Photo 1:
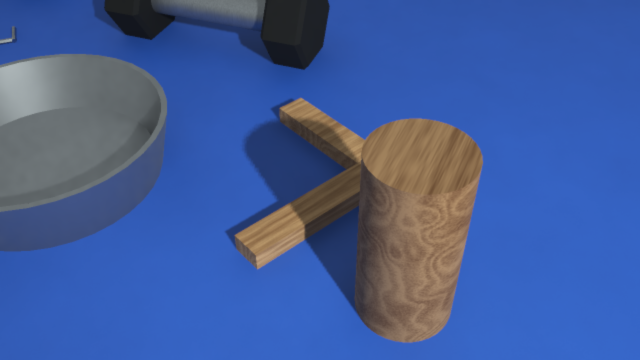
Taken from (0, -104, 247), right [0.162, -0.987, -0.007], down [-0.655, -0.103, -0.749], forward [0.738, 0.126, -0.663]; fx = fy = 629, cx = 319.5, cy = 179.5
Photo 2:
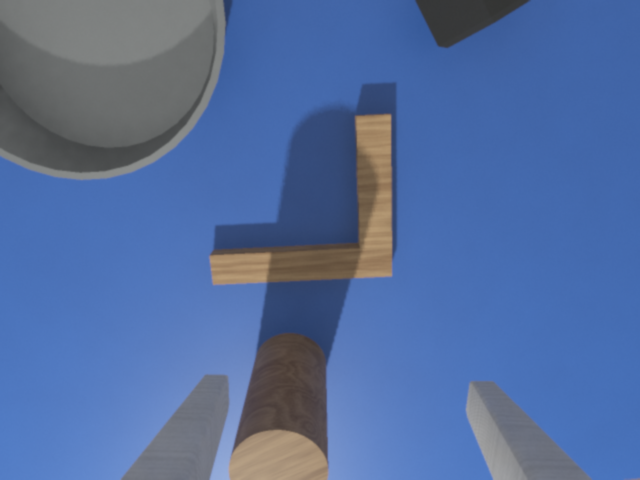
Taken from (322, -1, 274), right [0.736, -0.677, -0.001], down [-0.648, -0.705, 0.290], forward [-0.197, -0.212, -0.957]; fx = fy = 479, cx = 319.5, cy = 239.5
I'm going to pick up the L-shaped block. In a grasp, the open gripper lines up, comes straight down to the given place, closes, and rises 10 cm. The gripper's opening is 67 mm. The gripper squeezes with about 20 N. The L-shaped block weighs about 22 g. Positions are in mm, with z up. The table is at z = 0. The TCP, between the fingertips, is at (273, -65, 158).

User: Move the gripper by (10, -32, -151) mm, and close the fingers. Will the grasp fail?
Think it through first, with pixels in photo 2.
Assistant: Open fingertips: (326, 264) and (439, 267)
Their height above the table: 7 mm
Way in: a finger hits the L-shaped block at (326, 258).
Answer: Yes.

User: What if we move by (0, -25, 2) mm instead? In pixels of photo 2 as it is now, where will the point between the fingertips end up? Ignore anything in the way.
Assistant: (406, 452)

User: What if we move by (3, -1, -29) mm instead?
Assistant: (353, 337)

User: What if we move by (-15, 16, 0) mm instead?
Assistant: (272, 388)

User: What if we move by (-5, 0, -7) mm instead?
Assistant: (334, 388)
